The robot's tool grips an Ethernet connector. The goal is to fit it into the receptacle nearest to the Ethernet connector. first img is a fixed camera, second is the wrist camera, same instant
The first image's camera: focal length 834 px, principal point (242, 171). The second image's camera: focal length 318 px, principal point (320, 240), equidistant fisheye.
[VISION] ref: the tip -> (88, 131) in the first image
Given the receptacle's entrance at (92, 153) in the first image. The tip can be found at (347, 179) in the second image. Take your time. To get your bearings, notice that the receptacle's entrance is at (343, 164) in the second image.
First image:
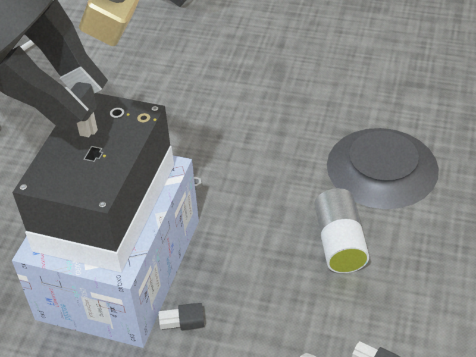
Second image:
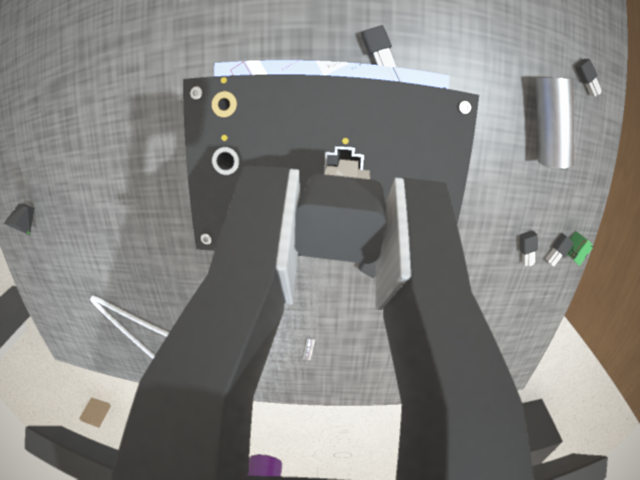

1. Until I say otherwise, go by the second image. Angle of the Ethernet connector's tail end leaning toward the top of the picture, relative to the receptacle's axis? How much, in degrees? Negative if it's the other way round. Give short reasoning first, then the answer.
Tip at (347, 179)
30 mm back along its center line: (339, 228)
If it were straight, that would be at (354, 220)
The difference has a component of 7.9 px toward the bottom of the picture
At about 4.78 px/mm, that's 7.9 / 4.78 = 1.7 mm
Its tail end leans asin(1.7 / 30) = 3° that way, so its tip points toward the top of the picture
Final answer: -3
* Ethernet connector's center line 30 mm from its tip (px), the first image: (79, 94)
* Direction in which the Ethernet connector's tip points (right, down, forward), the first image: [0.06, 0.75, 0.66]
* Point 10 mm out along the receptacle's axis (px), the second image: (345, 171)
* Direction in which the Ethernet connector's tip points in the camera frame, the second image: [0.13, -0.49, 0.86]
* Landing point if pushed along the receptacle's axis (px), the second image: (344, 162)
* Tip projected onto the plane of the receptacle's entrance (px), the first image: (93, 154)
